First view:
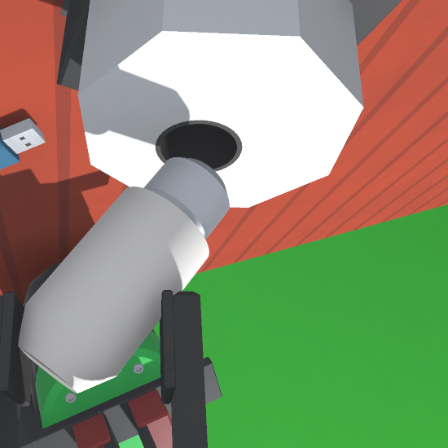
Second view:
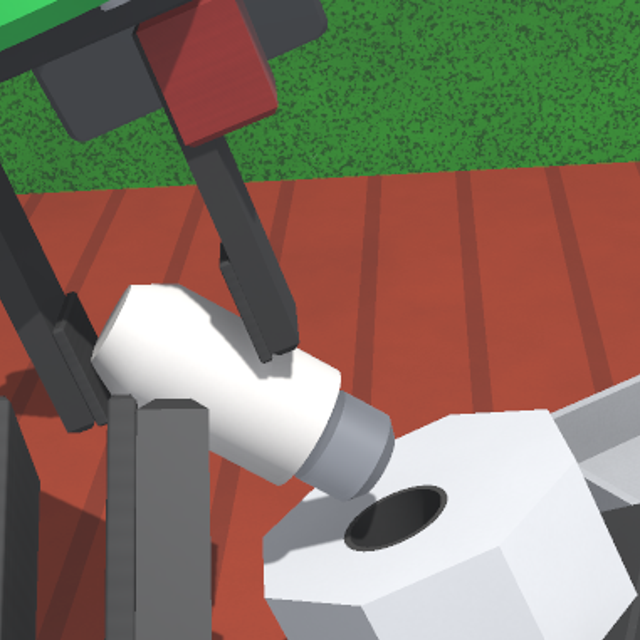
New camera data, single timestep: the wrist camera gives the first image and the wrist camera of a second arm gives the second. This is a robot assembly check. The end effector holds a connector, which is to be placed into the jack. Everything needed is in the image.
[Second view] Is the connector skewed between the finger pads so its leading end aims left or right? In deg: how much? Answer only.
right, 37.5 degrees

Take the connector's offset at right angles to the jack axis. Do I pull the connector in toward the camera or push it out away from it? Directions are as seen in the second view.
Pull it in toward the camera, 2.2 mm.

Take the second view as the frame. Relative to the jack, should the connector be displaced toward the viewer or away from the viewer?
Toward the viewer
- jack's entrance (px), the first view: [198, 148]
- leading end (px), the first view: [203, 179]
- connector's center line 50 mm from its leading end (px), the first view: [53, 362]
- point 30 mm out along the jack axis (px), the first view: [195, 269]
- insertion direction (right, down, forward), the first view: [0.05, -0.93, 0.37]
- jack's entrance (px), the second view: [395, 517]
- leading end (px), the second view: [376, 464]
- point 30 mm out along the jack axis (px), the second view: [320, 371]
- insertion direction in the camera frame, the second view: [0.45, 0.84, 0.31]
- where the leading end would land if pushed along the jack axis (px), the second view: [399, 509]
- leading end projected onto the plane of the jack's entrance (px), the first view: [203, 142]
